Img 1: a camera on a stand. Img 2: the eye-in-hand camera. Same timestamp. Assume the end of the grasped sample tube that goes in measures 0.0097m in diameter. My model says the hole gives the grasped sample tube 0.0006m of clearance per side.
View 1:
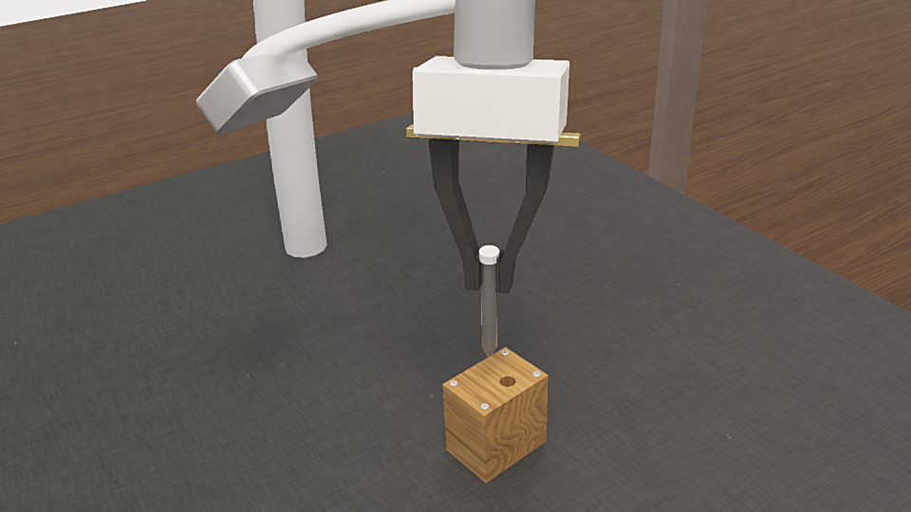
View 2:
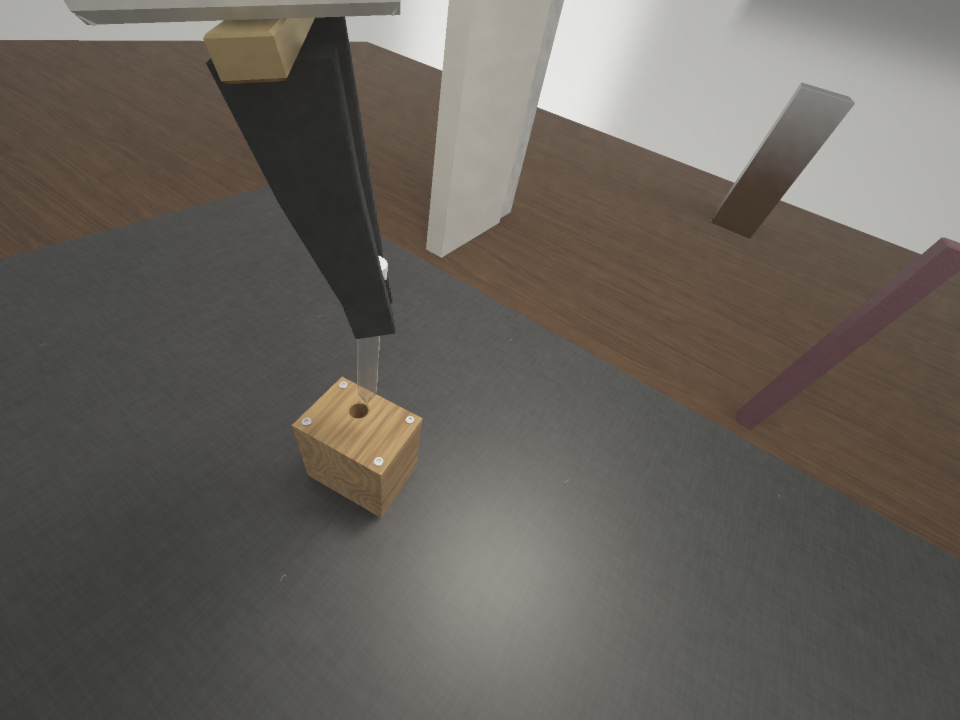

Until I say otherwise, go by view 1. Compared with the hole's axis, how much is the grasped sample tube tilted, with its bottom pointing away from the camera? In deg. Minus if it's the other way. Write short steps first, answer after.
If it were straight, the grasped sample tube would be seen about 51° from end-on
It's seen about 48° from end-on
Its top leans 51 - 48 = 3° closer to the camera, so its bottom points farther from the camera
Answer: 3
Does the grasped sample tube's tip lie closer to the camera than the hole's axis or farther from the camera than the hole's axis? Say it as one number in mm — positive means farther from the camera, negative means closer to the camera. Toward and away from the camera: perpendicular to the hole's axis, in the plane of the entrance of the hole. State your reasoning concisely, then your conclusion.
View 1: bottom at (489, 356), hole at (507, 380)
View 2: bottom at (366, 401), hole at (358, 409)
Let g be the gap along the axis, d the offset away from view 1's camera, and s the offset to the right in view 1
s ≈ -12.2 mm
In view 1 it looks 16.2 mm out along the axis: 0.76 g + 0.65 d + 0.01 s = 16.2
In view 2 it looks 4.4 mm across the axis (right is positive): -0.99 d - 0.12 s = 4.4
Solving: g = 24.0 mm, d = -3.0 mm
Answer: -3.0
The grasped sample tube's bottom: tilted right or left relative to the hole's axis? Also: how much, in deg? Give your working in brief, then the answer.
Bottom at (489, 356)
50 mm back along its center line: (489, 297)
If it were straight, that would be at (487, 294)
The difference has a component of 1.3 px right
At about 1.57 px/mm, that's 1.3 / 1.57 = 0.8 mm
Its top leans asin(0.8 / 50) = 1° that way, so its bottom points left
Answer: left, 1 deg
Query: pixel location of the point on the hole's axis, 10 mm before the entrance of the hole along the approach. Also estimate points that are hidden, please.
(507, 369)
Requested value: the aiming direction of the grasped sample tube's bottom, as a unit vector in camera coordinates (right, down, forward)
[0.02, 0.82, 0.57]
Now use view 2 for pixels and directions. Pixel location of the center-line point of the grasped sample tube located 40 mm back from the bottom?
(368, 348)
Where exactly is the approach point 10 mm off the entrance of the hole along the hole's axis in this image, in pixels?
(357, 399)
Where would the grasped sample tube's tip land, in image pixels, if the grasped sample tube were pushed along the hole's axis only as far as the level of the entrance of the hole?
(368, 425)
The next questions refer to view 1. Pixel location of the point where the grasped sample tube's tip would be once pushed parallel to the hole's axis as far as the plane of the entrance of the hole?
(489, 383)
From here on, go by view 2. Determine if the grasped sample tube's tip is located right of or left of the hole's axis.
right
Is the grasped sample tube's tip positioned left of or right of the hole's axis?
right
